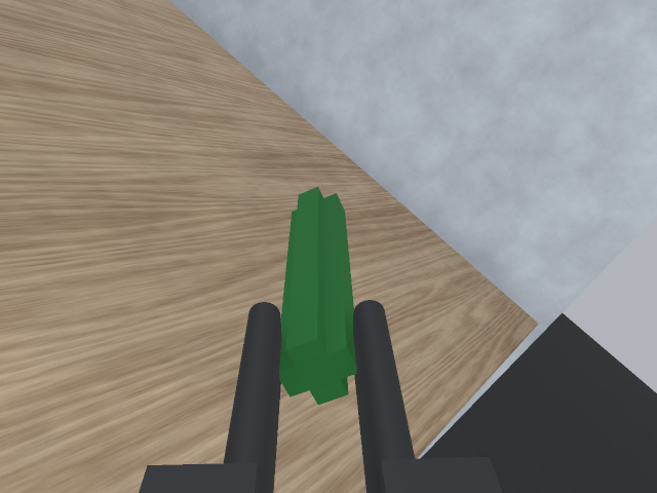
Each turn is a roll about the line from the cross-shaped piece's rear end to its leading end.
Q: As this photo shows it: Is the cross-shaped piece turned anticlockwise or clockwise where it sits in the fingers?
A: Anticlockwise
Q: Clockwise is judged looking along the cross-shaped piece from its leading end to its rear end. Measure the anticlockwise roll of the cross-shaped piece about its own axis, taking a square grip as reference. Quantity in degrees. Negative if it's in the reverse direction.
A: -24
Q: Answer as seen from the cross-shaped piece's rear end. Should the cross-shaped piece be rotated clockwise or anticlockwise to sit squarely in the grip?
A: Clockwise
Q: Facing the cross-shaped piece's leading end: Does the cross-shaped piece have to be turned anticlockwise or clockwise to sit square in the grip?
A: Anticlockwise
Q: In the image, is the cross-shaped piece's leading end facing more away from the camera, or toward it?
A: Away
